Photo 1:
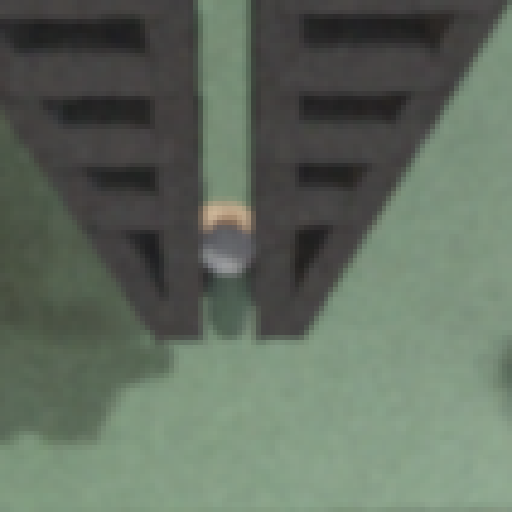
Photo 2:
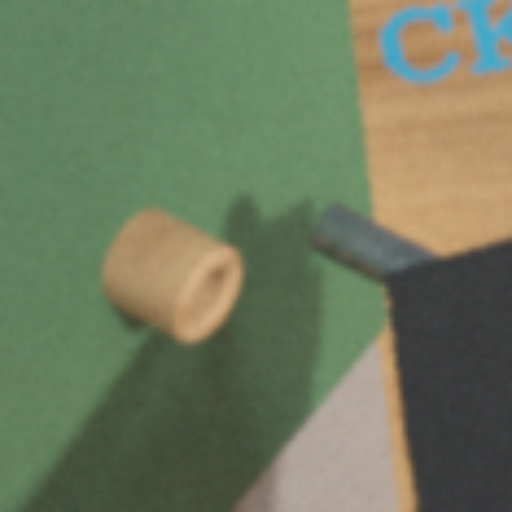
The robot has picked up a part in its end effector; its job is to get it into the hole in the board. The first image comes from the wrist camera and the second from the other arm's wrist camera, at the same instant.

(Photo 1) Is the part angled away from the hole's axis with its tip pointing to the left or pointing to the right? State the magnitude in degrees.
0 degrees
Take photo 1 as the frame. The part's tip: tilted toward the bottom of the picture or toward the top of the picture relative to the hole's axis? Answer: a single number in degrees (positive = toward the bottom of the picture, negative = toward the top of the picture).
0
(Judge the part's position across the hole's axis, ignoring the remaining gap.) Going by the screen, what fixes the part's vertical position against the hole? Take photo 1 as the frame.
Bring it higher
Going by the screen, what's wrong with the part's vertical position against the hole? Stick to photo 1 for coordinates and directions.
It's low
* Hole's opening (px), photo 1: [223, 237]
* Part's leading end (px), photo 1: [229, 320]
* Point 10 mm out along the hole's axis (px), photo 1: [222, 210]
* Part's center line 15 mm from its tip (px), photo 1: [228, 285]
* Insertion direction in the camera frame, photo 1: [-0.01, 0.11, 0.99]
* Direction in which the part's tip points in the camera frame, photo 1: [-0.01, 0.11, 0.99]
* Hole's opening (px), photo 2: [211, 297]
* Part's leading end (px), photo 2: [327, 227]
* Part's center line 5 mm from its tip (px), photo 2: [376, 252]
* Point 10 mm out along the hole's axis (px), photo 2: [310, 350]
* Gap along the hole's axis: 4 mm
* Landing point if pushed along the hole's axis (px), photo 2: [287, 207]
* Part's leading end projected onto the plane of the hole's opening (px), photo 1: [229, 328]
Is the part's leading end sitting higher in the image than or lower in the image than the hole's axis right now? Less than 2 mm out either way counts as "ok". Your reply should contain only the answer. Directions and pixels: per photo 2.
Higher
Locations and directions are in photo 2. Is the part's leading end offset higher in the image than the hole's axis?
Yes
